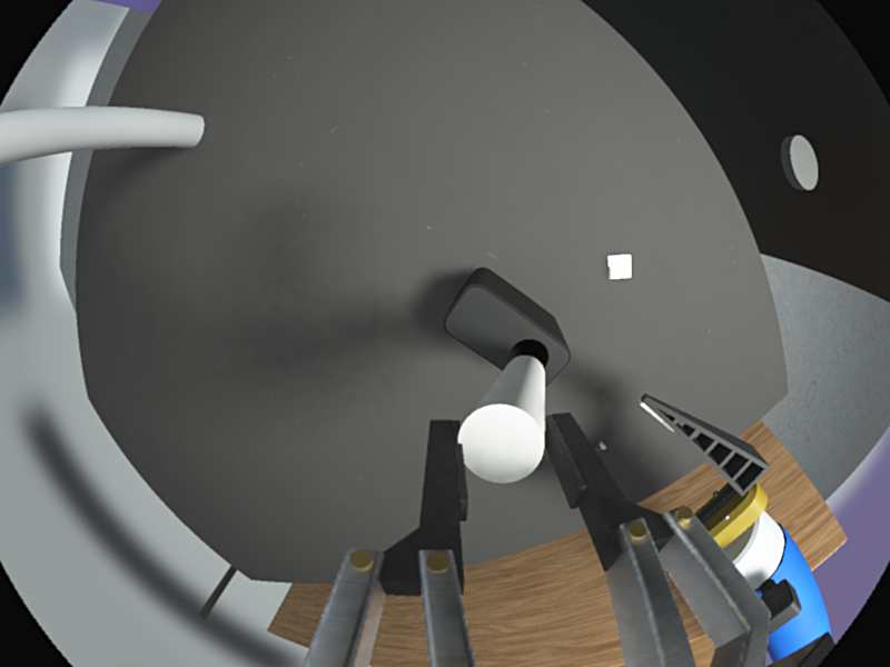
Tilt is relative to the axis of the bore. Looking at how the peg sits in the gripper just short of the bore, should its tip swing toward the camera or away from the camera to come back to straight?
Its tip should swing 19° toward the camera.
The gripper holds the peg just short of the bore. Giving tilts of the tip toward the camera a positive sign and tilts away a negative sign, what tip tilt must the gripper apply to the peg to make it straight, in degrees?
+19°
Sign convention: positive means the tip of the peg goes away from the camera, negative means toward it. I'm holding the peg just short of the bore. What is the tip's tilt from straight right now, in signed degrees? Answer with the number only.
19
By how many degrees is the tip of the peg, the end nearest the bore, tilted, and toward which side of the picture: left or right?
4° to the right
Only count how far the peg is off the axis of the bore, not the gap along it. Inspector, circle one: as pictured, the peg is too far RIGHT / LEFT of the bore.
Left
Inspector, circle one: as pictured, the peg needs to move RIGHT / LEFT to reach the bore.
Right
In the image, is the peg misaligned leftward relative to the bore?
Yes
